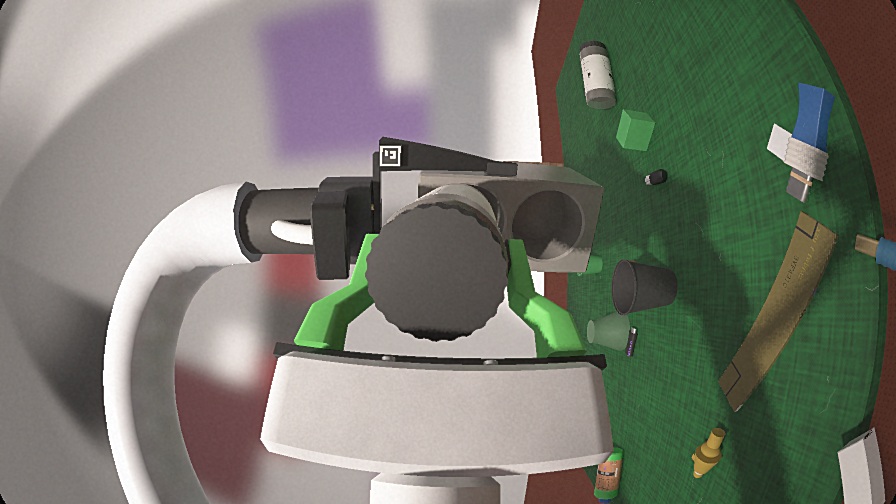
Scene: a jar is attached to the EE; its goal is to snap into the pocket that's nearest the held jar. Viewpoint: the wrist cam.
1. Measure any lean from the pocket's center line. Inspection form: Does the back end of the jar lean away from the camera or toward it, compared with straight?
The back end leans 11° toward the camera.

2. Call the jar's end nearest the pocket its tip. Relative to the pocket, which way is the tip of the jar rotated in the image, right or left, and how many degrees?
Right, 4 degrees

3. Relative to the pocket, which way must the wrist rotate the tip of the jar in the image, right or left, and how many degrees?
Left, 4 degrees

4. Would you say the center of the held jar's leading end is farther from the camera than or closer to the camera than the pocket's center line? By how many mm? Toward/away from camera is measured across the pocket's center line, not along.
13 mm closer

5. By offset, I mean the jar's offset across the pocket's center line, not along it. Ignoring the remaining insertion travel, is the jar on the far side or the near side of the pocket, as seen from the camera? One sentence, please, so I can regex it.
It is on the near side.
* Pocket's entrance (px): [466, 222]
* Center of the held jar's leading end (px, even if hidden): [456, 220]
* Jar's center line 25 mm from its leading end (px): [454, 227]
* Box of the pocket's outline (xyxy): [427, 185, 504, 257]
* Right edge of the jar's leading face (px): [491, 217]
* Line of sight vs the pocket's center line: 20 degrees
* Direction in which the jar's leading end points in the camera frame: [0.09, -0.26, 0.96]
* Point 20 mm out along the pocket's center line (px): [467, 231]
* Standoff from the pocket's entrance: 29 mm
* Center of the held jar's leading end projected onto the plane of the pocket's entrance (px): [455, 208]
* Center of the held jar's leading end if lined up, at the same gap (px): [468, 236]
